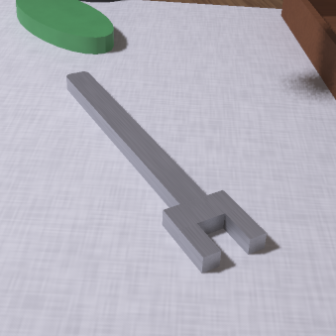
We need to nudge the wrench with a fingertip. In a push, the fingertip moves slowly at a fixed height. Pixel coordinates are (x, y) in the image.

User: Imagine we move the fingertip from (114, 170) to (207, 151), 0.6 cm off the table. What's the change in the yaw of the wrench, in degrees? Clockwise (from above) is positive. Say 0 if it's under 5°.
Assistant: -20
